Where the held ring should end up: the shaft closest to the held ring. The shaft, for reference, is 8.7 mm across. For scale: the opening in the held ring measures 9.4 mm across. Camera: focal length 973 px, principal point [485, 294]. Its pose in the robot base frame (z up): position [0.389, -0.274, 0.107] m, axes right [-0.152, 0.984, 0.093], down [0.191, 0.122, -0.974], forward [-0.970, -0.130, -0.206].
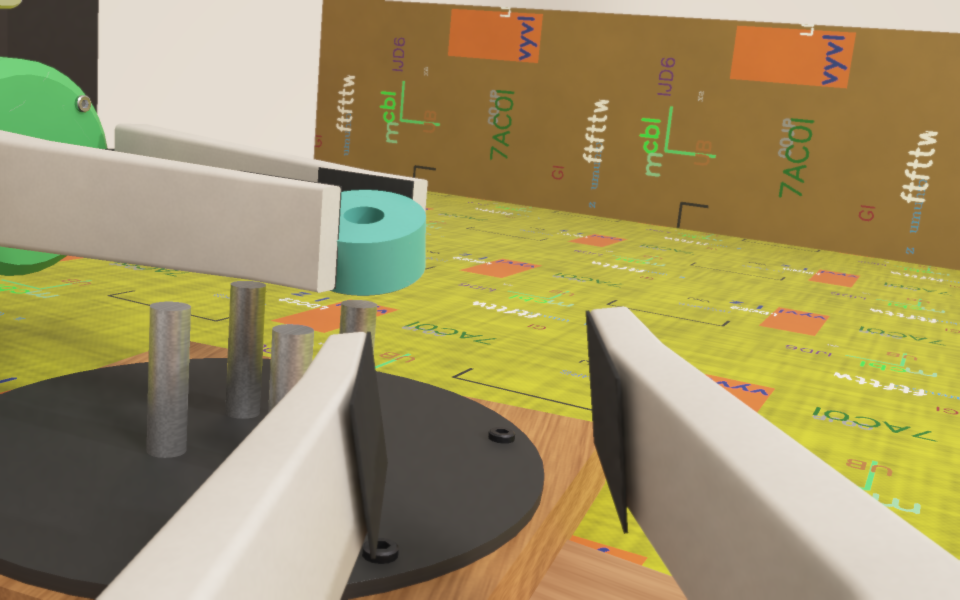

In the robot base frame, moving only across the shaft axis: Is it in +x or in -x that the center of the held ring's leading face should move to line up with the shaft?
-x
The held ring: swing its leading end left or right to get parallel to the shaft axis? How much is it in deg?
5 degrees left
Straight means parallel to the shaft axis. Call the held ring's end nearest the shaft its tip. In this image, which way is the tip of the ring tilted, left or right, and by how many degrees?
Right, 5 degrees
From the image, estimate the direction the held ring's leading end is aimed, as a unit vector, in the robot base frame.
[-0.31, 0.00, -0.95]
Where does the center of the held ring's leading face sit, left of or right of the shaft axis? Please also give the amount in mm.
0.8 mm right
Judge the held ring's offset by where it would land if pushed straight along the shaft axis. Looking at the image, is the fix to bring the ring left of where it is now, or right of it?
The fix is to bring it left.
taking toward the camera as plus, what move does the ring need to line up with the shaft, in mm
-3.9 mm
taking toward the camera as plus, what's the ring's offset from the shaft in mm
+3.9 mm
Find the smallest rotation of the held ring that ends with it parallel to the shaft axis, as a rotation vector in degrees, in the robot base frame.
[0, -18, 0]
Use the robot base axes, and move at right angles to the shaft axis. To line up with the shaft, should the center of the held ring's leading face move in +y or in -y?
-y
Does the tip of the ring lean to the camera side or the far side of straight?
It leans to the far side, by 17°.
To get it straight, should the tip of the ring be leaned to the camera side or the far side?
Lean it 17° to the camera side.
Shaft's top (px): [359, 303]
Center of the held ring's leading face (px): [365, 266]
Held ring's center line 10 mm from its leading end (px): [364, 228]
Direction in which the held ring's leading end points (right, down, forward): [-0.04, 0.87, 0.50]
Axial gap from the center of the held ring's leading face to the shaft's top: 10.0 mm
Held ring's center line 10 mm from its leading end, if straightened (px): [368, 224]
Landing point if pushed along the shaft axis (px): [362, 307]
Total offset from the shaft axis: 4.0 mm
